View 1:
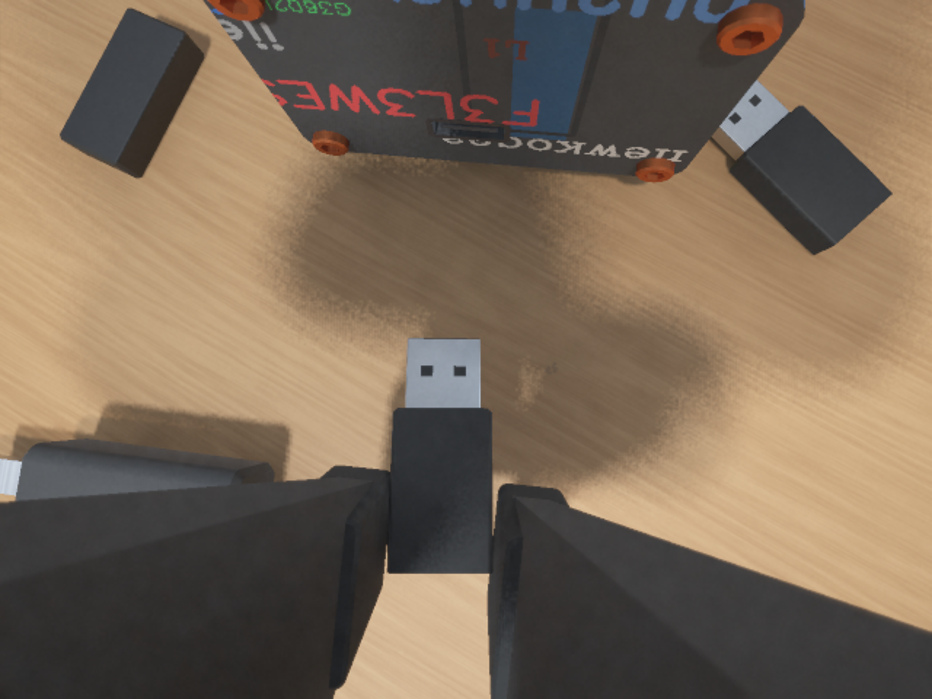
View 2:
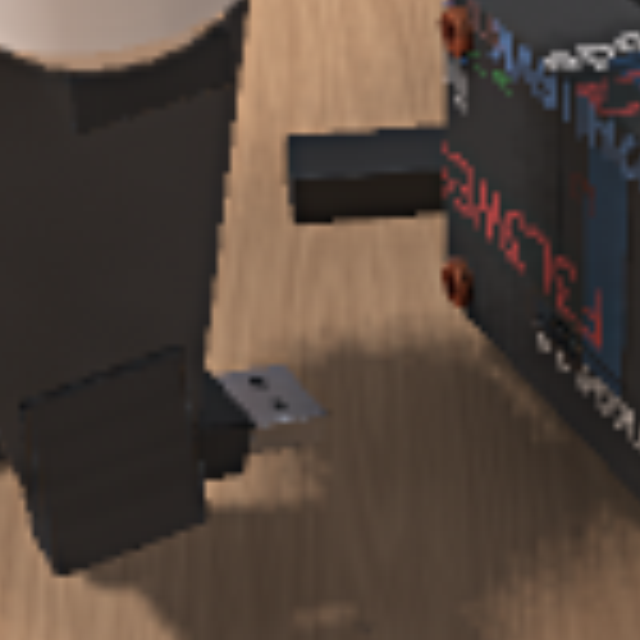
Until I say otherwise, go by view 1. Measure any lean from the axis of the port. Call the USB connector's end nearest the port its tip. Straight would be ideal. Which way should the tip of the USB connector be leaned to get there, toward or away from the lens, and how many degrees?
Toward the lens, 13°
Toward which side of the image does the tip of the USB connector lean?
Left
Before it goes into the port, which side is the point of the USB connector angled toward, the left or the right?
It's angled toward the left.
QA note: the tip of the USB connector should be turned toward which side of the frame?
Right
